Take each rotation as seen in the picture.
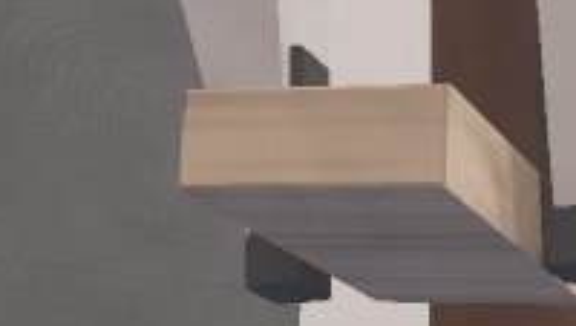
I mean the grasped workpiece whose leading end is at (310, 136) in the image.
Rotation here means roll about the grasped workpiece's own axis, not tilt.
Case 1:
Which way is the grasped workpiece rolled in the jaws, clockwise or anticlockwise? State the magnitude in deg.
4° clockwise
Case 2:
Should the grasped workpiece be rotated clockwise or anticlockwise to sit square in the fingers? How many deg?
4° anticlockwise
